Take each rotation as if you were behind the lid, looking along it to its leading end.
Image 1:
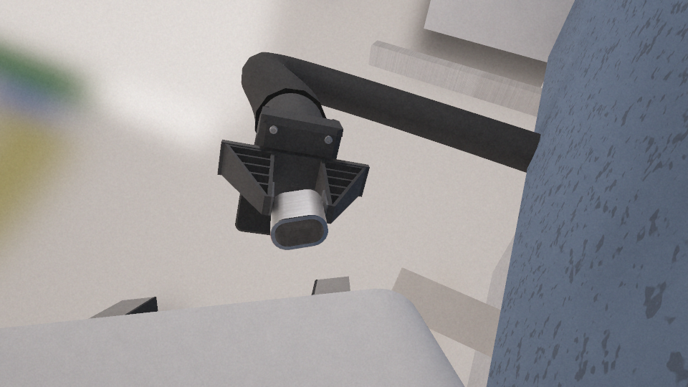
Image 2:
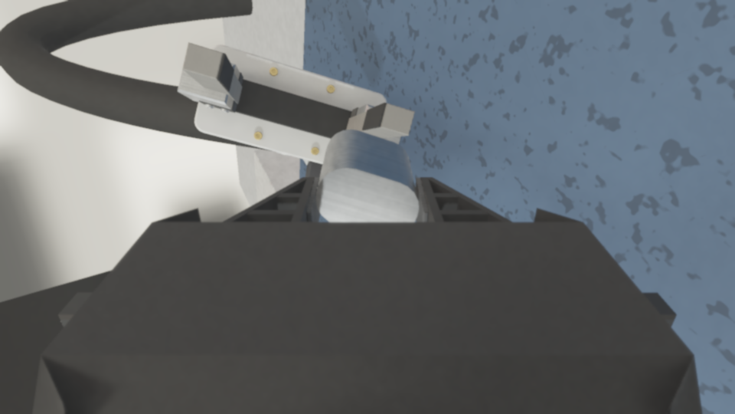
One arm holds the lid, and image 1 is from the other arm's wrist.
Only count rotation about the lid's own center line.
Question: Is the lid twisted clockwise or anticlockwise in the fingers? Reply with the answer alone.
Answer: Clockwise
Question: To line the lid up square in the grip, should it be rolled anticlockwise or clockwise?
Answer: Anticlockwise
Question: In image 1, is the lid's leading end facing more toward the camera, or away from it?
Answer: Toward
